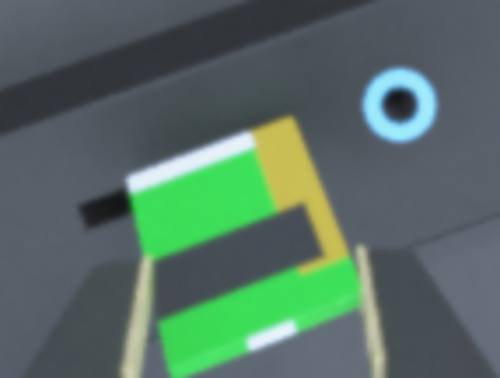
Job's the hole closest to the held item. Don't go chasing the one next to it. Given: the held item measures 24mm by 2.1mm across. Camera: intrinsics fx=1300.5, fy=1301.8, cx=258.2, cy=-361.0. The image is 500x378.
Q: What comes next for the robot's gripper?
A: Tilt the held item's tail end 16° left and 17° toward the camera, pivoting on its leading end. Turn it 4° counterclockwise, as seen from its tail end. Shift the held item 5.6 mm left and 7.1 mm away from the camera. Then push it straight in.

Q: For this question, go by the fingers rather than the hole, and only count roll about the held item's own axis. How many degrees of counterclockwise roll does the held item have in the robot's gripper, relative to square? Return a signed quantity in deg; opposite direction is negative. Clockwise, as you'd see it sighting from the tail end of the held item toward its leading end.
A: 11
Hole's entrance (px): (167, 188)
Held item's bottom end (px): (212, 151)
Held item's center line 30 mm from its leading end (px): (265, 323)
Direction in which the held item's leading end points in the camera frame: [-0.24, -0.31, 0.92]
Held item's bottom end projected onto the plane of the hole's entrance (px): (212, 143)
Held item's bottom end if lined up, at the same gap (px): (165, 197)
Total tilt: 23°
